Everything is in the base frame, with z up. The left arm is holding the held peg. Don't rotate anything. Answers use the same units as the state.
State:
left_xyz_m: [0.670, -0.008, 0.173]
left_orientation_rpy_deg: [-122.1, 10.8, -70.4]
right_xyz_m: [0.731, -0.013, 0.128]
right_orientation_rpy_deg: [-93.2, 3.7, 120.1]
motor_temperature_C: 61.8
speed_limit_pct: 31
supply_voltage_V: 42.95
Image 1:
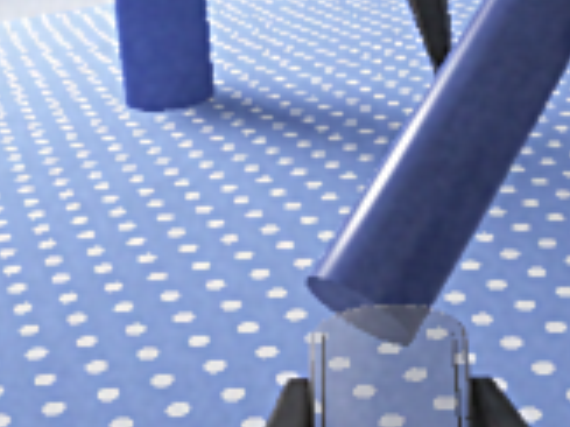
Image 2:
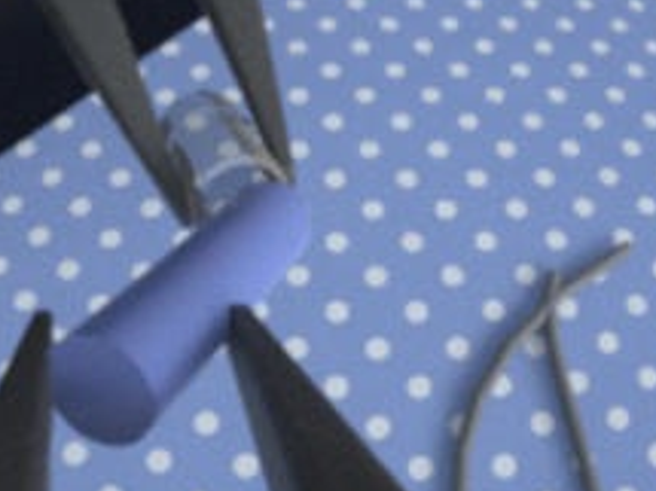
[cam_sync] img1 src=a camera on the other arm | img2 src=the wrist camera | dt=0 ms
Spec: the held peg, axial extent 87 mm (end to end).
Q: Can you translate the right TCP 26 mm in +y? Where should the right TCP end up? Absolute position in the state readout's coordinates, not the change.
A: [0.731, 0.013, 0.128]

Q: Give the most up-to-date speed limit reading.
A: 31%
